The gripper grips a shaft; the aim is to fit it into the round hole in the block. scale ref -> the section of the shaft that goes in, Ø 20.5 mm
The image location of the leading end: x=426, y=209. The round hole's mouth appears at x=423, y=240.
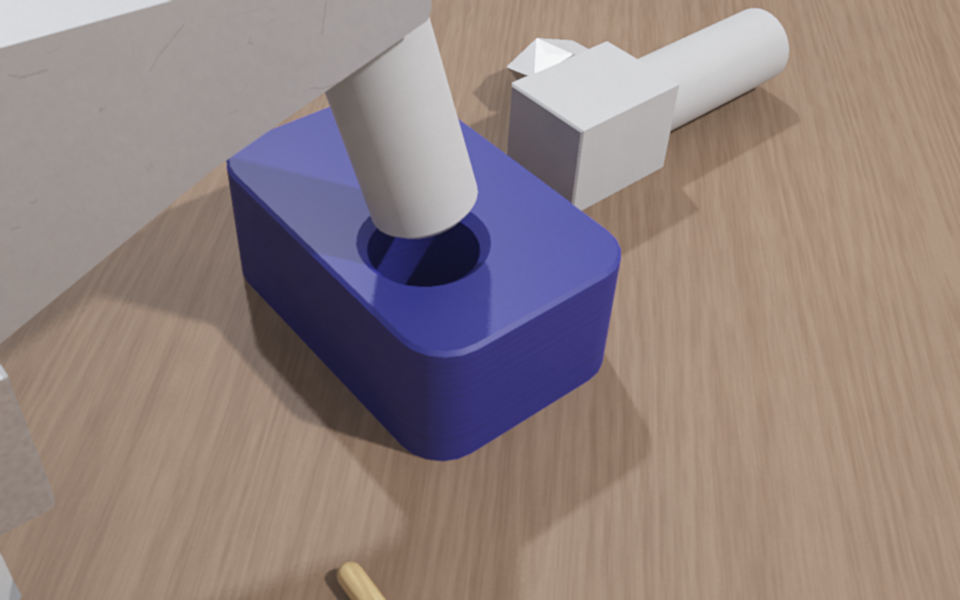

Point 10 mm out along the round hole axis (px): x=424, y=200
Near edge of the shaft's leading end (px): x=426, y=237

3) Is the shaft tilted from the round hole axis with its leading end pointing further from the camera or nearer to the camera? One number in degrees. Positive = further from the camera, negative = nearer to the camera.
-1.6
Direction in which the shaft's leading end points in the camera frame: [0.22, 0.72, 0.66]
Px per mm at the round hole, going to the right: 5.2
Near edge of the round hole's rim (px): x=423, y=279

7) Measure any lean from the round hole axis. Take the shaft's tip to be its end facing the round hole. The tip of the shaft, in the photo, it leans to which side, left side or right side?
right

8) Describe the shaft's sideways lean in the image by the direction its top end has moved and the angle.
Left, 15.0°
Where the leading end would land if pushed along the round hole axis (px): x=426, y=242
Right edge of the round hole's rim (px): x=480, y=241
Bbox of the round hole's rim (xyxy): [366, 204, 480, 279]
